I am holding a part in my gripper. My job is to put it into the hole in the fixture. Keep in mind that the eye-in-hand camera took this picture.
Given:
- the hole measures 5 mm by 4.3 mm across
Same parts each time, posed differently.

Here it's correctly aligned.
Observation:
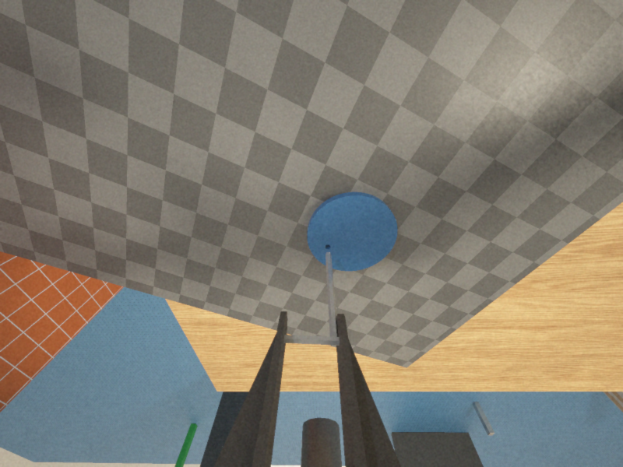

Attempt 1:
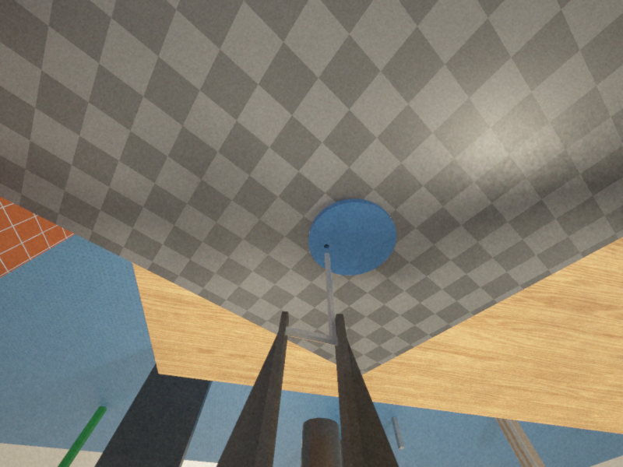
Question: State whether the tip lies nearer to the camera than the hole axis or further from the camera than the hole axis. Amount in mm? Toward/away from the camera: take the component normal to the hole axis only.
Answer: 0.2 mm nearer

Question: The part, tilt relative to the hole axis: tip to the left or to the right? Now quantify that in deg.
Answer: 0.2° left
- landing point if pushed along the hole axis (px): (326, 246)
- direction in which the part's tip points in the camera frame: [0.01, -0.52, 0.85]
